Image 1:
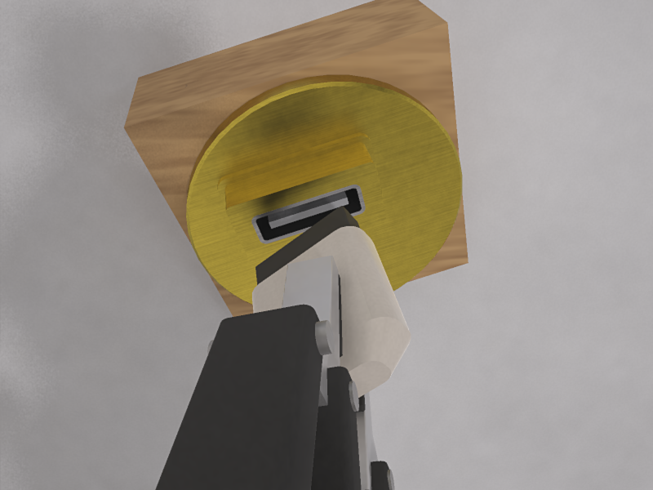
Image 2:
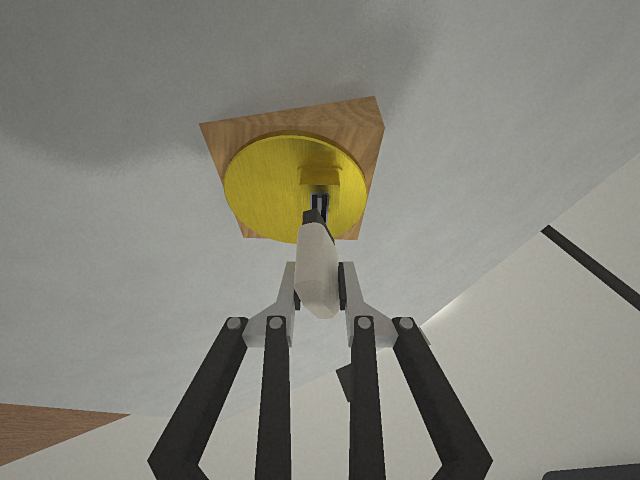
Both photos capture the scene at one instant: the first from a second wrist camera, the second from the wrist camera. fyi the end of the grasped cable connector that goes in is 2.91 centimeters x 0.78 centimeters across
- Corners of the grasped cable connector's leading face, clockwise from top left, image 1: (254, 266), (341, 204), (358, 222), (273, 282)
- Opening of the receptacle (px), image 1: (309, 214)
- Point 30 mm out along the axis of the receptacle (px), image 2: (318, 256)
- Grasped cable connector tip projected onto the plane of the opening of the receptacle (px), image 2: (320, 210)
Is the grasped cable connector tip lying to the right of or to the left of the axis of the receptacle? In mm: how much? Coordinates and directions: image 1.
3.0 mm left
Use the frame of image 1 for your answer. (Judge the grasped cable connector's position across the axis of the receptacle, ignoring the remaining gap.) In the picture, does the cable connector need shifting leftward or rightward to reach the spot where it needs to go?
It needs shifting rightward.
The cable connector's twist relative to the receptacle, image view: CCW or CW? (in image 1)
CCW
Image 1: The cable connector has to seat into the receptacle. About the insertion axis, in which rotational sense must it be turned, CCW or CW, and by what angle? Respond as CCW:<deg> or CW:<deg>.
CW:22
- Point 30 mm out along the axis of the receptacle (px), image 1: (328, 287)
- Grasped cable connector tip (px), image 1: (305, 245)
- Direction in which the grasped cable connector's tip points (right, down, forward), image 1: [-0.18, -0.62, 0.76]
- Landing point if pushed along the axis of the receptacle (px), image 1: (299, 216)
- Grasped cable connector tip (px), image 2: (319, 227)
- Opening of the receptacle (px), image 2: (319, 213)
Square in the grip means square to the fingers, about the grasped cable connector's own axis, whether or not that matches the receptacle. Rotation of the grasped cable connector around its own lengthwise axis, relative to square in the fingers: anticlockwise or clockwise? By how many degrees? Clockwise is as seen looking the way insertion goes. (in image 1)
21° anticlockwise
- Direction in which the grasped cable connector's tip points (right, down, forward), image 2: [0.00, -0.80, 0.61]
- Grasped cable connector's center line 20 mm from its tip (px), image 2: (319, 258)
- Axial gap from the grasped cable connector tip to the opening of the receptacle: 13.0 mm
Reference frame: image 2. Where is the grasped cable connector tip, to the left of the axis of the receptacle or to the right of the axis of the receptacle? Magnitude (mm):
0.5 mm right
